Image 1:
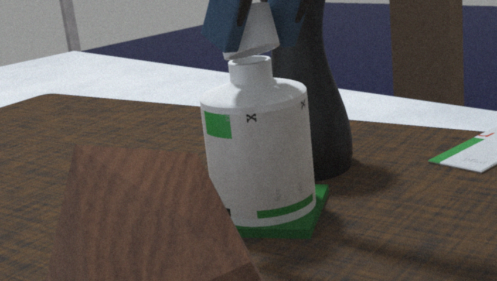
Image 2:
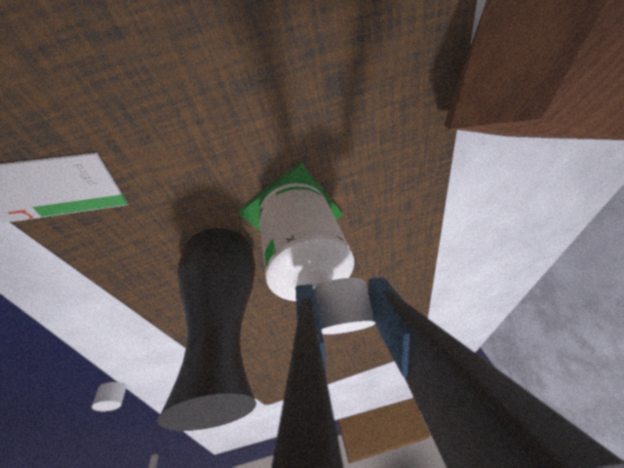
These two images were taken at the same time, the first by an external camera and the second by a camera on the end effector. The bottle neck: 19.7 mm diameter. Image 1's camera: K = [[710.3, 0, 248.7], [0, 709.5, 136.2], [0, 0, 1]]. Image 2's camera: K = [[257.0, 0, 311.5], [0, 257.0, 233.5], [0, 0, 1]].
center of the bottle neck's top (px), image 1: (249, 59)
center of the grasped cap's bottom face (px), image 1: (252, 52)
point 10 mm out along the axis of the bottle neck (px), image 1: (247, 38)
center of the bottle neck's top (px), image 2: (318, 295)
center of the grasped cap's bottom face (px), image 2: (338, 287)
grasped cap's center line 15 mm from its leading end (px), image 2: (345, 320)
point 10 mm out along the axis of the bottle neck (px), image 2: (323, 312)
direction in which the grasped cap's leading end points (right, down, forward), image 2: [-0.14, -0.86, 0.48]
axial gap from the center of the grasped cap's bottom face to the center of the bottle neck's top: 6.0 mm
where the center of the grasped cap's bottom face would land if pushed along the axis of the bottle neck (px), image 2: (334, 277)
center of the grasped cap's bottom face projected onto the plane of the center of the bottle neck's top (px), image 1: (253, 65)

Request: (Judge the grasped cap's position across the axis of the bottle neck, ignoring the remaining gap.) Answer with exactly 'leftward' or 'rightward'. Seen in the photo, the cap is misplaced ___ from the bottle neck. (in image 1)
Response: rightward

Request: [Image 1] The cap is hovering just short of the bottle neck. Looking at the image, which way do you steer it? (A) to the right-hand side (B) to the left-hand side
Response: B

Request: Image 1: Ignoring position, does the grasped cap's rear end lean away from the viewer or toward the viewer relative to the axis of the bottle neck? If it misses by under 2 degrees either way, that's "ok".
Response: away

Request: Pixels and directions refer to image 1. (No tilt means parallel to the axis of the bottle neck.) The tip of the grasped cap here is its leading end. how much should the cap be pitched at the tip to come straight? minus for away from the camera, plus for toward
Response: -19°

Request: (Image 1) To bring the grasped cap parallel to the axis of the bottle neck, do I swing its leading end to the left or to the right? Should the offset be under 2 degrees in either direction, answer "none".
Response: left

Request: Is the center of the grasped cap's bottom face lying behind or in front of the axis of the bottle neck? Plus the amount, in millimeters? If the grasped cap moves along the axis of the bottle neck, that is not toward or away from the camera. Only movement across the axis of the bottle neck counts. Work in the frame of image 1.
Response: in front, 14.7 mm

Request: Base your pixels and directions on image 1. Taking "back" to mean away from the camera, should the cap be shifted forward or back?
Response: back

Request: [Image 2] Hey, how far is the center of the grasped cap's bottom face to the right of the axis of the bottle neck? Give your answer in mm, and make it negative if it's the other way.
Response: 10.7

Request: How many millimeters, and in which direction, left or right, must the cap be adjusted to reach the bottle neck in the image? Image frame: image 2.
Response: 10.7 mm, left
